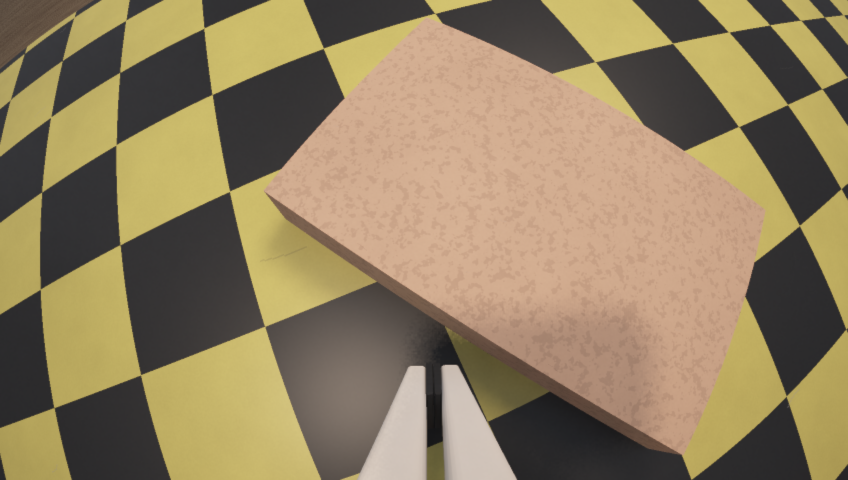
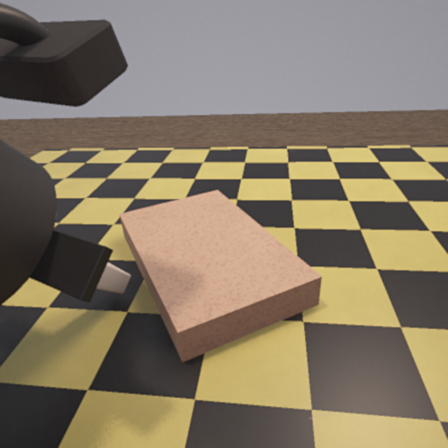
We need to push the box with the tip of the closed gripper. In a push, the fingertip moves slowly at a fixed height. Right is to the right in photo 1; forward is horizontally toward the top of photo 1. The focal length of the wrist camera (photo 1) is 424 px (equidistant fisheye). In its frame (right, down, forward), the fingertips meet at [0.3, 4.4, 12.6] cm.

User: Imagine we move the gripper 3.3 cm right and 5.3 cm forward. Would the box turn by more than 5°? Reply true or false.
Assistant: false

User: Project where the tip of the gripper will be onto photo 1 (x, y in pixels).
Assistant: [526, 221]

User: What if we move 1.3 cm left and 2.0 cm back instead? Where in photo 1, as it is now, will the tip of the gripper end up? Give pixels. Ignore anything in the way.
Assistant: [390, 442]

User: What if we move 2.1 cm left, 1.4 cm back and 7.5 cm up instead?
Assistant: [283, 457]

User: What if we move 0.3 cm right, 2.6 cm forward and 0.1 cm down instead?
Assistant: [443, 299]
